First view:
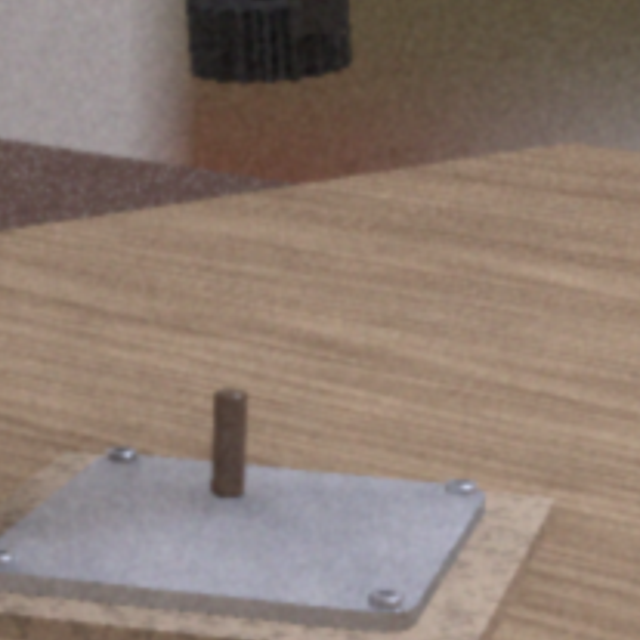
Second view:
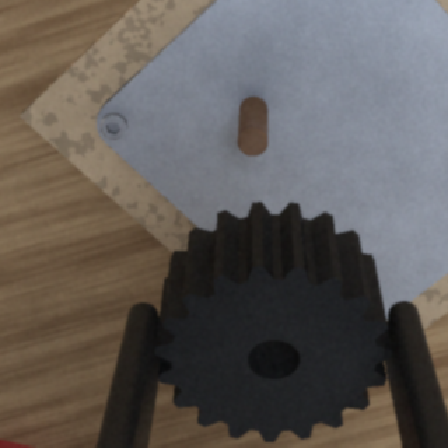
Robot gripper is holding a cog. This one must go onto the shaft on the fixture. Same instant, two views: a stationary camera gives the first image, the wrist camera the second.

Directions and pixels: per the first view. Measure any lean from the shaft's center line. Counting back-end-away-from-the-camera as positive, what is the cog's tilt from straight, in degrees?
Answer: -4.7 degrees
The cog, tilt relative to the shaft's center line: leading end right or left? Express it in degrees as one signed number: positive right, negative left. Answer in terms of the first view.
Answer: +5.6
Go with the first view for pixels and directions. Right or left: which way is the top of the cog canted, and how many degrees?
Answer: Left, 5.6 degrees
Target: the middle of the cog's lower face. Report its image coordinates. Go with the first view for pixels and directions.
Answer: [271, 68]
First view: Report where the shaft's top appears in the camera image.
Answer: [231, 391]
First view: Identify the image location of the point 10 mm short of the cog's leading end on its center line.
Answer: [268, 21]
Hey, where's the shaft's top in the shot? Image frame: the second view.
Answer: [252, 143]
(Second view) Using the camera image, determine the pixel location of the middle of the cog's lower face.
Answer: [271, 289]
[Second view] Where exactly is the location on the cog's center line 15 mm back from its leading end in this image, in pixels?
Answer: [273, 359]
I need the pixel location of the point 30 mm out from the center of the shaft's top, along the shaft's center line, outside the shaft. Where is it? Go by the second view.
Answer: [251, 202]
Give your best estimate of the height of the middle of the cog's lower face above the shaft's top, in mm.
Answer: 69 mm
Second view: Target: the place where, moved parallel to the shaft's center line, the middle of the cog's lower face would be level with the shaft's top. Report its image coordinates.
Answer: [268, 123]
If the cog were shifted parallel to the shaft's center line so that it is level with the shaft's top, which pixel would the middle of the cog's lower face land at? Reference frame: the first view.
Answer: [260, 392]
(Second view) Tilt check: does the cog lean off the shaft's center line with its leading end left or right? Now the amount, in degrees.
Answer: left, 0.7 deg
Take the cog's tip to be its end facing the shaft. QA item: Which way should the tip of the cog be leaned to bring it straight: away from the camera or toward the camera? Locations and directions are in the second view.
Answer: The tip should be leaned 7.3° away from the camera.
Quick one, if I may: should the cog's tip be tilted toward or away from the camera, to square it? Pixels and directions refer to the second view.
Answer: Away
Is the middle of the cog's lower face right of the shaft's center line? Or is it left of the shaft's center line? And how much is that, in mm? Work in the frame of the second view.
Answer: right, 4 mm
